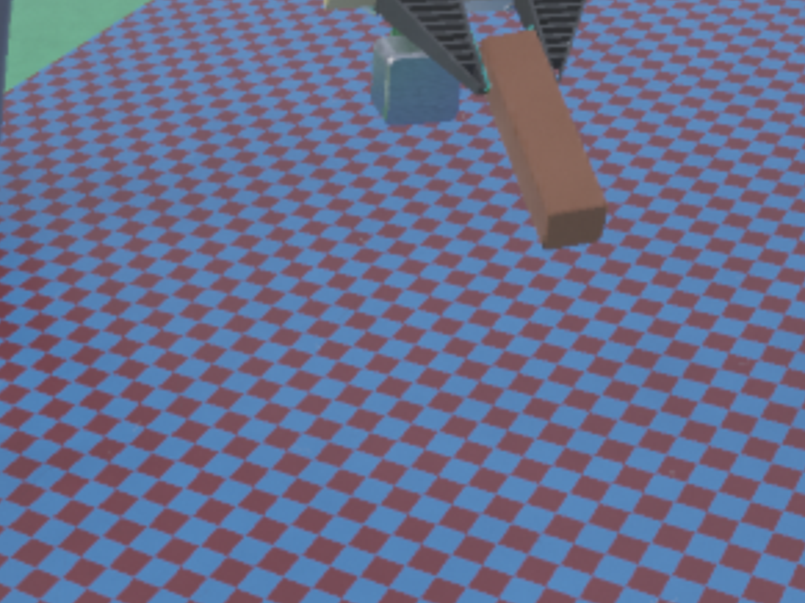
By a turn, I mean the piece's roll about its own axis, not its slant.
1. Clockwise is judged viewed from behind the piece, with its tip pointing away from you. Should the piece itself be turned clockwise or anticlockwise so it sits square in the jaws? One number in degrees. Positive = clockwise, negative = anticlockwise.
-7
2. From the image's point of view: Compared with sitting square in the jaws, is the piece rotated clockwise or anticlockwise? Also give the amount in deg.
7° anticlockwise
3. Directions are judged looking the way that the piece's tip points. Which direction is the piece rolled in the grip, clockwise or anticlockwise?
Clockwise
